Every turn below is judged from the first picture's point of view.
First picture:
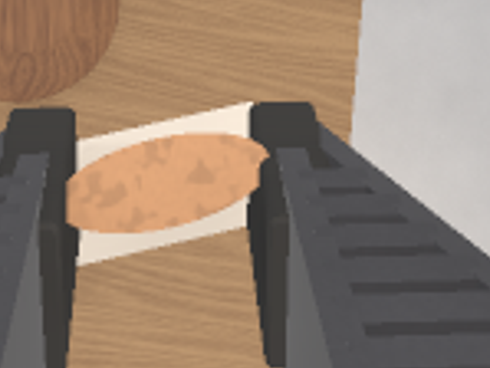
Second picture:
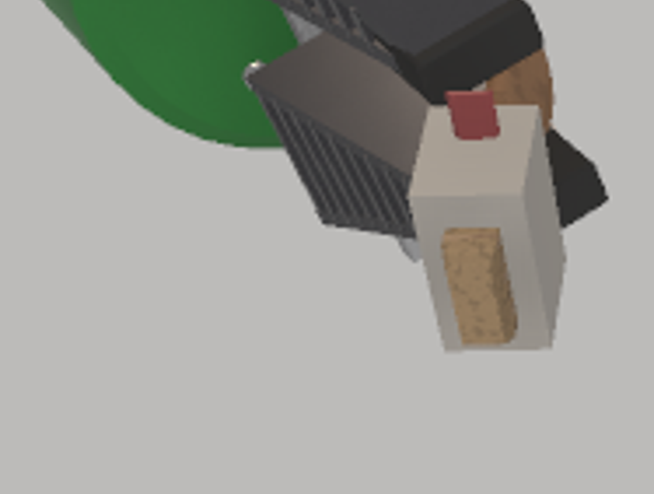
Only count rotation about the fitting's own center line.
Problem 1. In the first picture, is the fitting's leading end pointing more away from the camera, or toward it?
Away
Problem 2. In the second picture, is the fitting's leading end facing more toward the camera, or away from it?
Toward
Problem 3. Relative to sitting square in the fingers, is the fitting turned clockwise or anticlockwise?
Anticlockwise
